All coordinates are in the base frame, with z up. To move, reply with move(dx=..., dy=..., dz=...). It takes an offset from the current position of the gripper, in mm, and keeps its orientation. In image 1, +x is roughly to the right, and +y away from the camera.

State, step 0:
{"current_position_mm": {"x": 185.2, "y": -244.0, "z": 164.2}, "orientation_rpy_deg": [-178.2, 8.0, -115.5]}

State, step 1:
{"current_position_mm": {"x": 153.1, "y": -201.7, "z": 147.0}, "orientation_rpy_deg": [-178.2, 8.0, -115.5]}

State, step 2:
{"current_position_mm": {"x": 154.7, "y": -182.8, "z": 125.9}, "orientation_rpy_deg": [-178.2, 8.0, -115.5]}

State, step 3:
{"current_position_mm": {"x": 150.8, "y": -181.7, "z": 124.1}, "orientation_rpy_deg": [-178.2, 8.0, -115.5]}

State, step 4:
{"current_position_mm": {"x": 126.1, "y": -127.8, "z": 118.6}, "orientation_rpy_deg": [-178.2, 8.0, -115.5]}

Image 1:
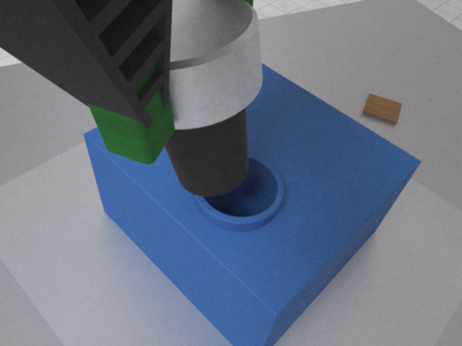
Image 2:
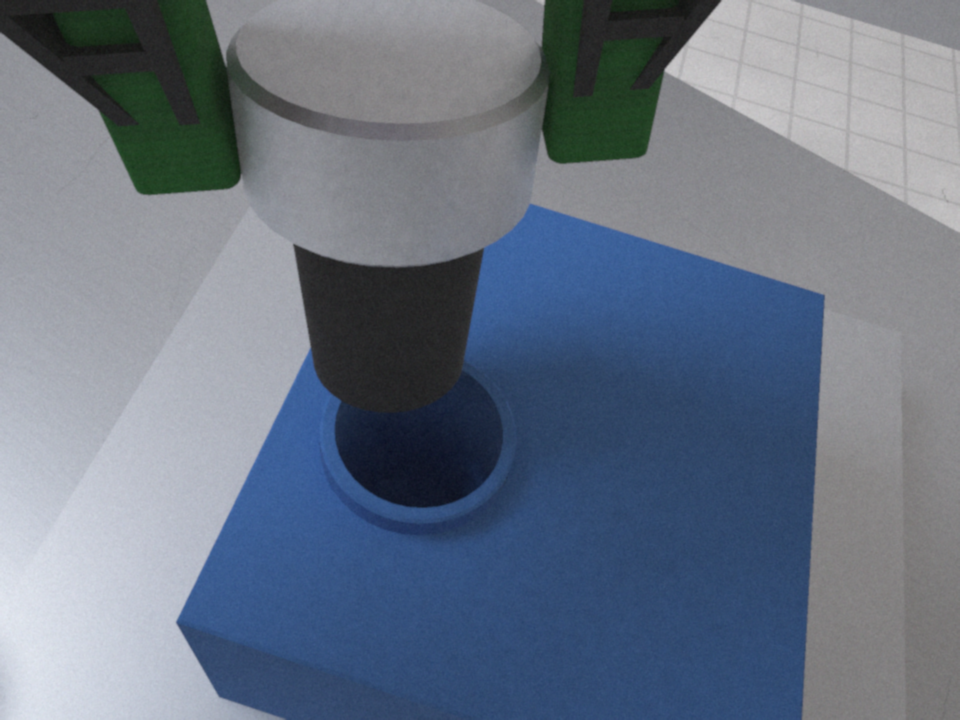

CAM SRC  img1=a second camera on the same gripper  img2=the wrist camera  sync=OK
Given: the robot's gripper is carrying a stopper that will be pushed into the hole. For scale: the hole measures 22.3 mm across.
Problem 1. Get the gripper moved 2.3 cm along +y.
move(dx=0.0, dy=23.0, dz=0.0)
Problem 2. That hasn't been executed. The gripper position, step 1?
{"x": 153.1, "y": -201.7, "z": 147.0}
